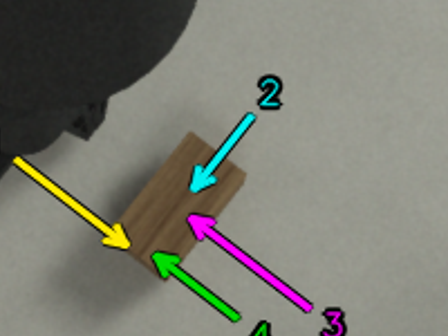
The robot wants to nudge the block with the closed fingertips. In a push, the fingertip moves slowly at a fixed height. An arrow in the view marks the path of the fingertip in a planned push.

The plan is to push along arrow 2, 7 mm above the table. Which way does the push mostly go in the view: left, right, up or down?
down

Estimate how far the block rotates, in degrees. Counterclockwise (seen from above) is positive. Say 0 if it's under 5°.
0
